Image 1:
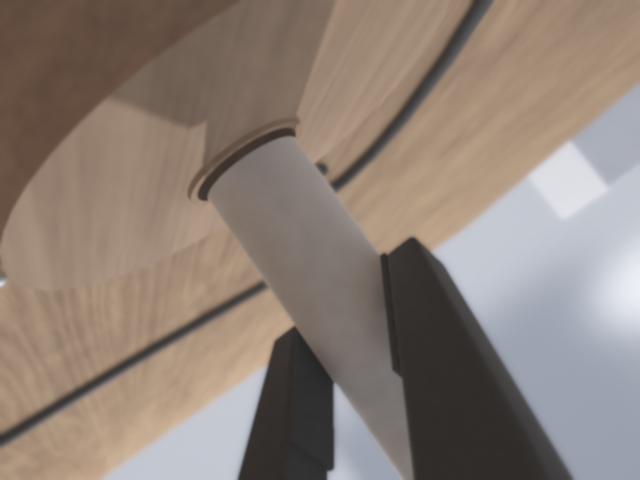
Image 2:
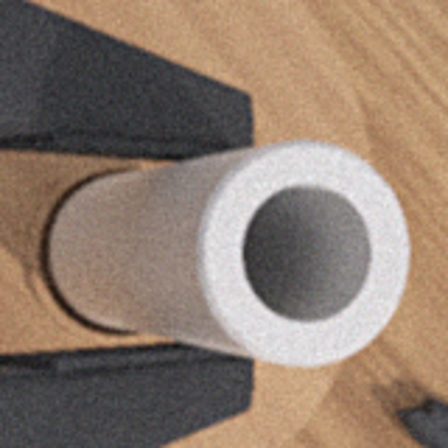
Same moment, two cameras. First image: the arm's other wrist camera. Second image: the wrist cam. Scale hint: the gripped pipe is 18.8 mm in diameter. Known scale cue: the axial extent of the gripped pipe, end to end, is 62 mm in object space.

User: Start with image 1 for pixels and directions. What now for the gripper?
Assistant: It's lined up and straight, so push it straight in.
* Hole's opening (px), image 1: x=247, y=165
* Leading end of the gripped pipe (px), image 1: x=252, y=170
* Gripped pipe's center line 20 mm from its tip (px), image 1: x=317, y=261
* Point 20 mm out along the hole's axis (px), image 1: x=312, y=256
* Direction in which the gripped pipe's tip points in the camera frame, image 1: [-0.57, -0.80, 0.15]
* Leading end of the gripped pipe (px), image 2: x=125, y=251
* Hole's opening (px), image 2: x=121, y=252
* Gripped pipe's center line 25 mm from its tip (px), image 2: x=181, y=251
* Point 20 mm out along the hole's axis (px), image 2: x=164, y=253
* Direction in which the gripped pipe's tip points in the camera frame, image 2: [-0.31, 0.00, 0.95]
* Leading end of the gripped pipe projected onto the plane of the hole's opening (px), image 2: x=122, y=251
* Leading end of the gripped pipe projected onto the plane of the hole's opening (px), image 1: x=248, y=164

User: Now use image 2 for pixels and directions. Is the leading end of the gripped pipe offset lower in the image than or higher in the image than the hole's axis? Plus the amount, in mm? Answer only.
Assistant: Higher, 0.2 mm

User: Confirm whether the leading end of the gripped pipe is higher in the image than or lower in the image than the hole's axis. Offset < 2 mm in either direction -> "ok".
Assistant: ok
